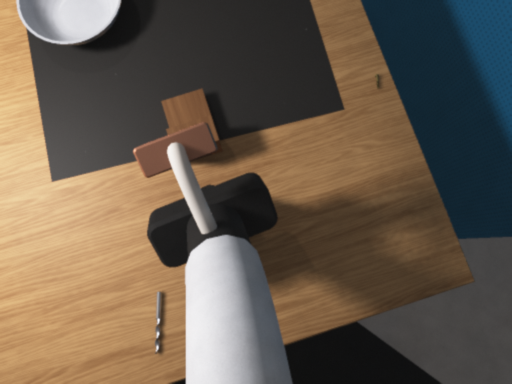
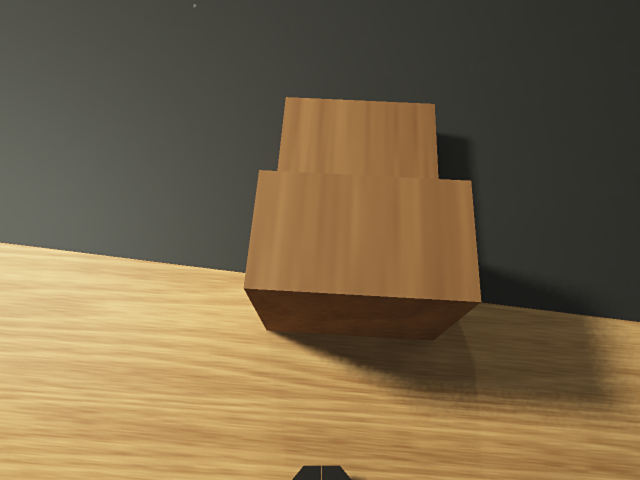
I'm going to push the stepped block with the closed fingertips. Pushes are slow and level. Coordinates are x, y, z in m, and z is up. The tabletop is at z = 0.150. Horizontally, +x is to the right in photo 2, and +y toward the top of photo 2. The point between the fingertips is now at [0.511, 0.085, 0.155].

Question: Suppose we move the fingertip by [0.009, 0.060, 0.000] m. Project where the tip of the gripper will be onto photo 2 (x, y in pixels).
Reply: [349, 271]

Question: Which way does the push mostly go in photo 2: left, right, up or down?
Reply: up

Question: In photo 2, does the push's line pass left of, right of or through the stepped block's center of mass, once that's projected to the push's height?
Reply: Through it

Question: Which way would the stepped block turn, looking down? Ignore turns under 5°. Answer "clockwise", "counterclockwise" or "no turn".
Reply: no turn
